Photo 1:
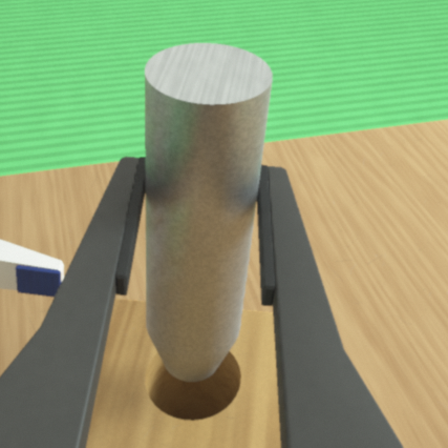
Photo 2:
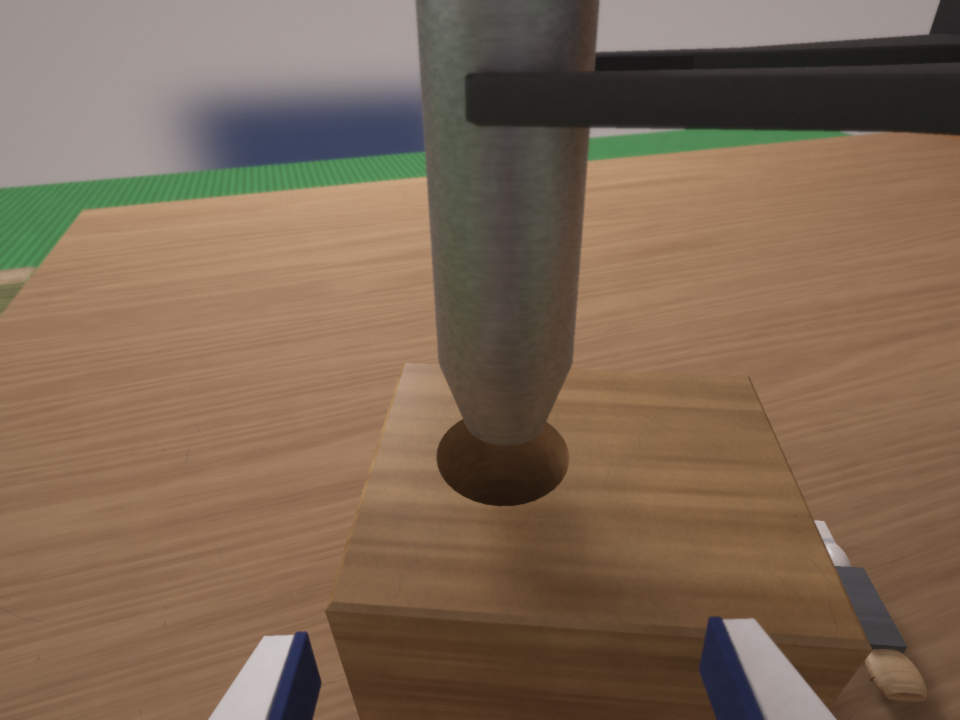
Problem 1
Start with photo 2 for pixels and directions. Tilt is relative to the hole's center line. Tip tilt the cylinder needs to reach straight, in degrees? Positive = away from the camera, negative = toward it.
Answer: +6°

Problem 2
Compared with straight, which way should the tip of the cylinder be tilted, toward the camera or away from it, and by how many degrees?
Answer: Away from the camera, 6°
